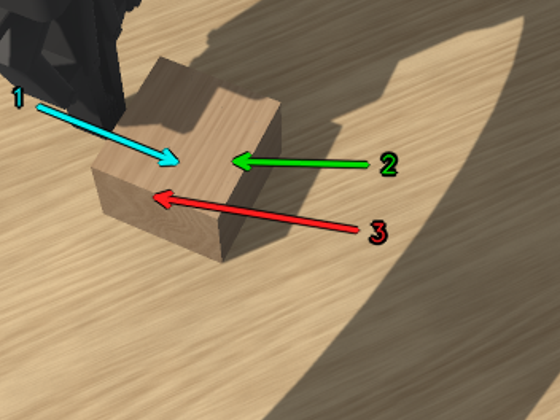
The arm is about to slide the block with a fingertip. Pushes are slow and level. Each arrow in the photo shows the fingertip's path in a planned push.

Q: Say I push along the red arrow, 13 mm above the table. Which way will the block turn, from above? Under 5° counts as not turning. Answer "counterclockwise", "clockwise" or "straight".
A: clockwise
